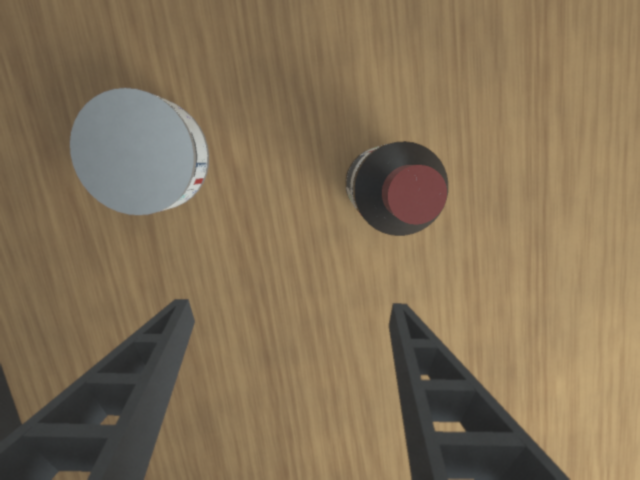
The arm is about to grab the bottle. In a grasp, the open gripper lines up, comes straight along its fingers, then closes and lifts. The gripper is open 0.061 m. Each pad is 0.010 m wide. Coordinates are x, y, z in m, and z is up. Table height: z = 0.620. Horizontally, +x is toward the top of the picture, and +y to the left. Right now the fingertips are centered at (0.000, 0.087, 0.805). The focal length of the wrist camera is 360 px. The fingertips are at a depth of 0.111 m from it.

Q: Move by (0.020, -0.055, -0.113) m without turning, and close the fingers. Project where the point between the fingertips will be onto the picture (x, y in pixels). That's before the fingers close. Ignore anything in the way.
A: (398, 206)

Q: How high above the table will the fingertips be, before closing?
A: 0.073 m

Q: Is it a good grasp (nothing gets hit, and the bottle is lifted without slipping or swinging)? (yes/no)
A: yes

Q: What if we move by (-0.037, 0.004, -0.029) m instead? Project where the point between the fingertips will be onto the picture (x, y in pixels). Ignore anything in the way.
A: (289, 368)

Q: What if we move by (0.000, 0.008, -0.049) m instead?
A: (283, 267)

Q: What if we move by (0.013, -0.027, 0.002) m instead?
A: (380, 274)

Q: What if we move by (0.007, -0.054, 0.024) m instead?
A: (511, 327)

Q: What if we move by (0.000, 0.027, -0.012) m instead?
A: (214, 298)

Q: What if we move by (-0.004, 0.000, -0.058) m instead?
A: (301, 269)

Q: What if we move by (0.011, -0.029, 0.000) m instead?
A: (386, 278)
